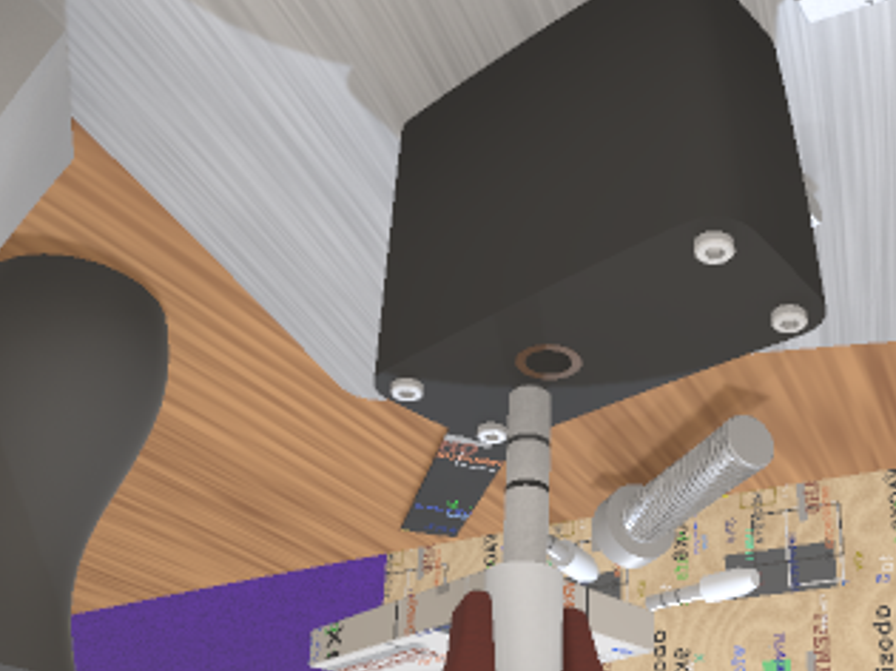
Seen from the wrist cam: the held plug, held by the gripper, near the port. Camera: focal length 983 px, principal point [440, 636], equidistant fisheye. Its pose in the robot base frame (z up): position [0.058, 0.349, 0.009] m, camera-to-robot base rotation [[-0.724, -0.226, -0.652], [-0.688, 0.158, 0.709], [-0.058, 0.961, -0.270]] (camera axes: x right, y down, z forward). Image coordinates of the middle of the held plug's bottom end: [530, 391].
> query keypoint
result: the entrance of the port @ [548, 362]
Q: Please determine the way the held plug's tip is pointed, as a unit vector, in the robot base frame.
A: [-0.02, 0.01, -1.00]

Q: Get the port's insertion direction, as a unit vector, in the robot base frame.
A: [0.00, 0.00, -1.00]

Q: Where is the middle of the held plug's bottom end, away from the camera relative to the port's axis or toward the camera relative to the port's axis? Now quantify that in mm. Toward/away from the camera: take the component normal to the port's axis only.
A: away, 6.6 mm

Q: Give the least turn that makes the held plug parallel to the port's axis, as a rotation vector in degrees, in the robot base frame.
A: [-1, -1, 0]

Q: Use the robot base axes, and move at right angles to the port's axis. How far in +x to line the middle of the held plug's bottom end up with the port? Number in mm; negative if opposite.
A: +3.1
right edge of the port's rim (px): [572, 362]
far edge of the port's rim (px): [548, 374]
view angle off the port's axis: 58 degrees
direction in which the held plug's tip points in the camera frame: [0.06, -0.95, 0.29]
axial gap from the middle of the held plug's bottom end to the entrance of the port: 1.4 mm
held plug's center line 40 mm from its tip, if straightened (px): [522, 646]
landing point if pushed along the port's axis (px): [530, 384]
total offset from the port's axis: 7.1 mm
